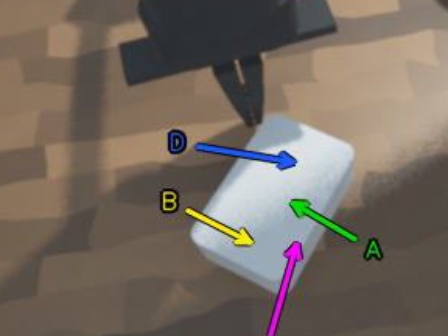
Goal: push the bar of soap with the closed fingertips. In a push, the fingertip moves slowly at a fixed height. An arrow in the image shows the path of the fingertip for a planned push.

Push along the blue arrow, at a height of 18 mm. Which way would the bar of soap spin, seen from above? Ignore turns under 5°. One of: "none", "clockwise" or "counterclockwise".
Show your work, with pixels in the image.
The push goes from (197, 146) to (293, 162).
In the image, it goes mostly right.
The center of mass is at (278, 201). Projected to the push's height, it's at (276, 196).
The push's line passes above the center of mass.
Pushing right, above the center of mass, turns it clockwise.
Answer: clockwise
